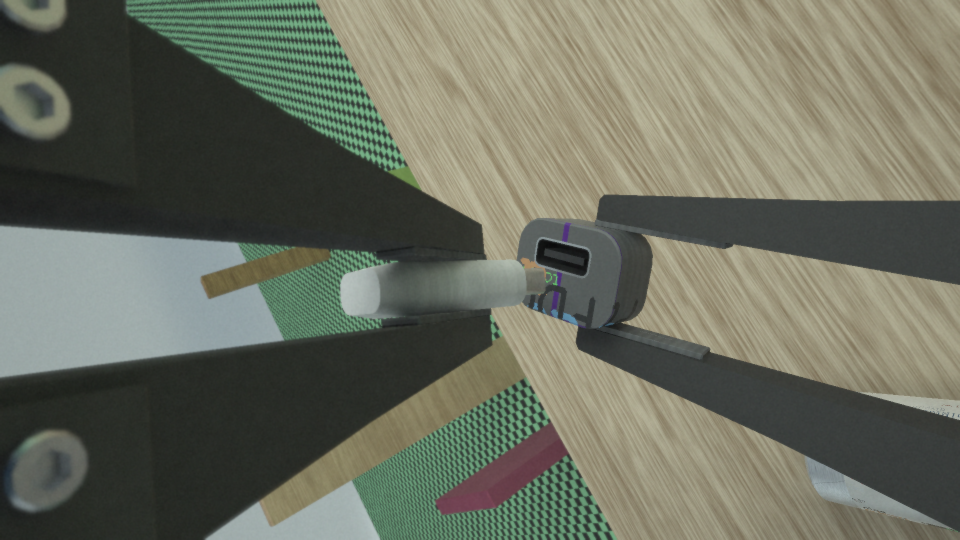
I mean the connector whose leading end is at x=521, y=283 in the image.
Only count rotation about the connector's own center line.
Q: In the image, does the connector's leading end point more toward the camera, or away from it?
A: Away
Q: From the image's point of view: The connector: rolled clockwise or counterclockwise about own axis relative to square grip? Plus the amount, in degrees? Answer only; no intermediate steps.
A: 0°
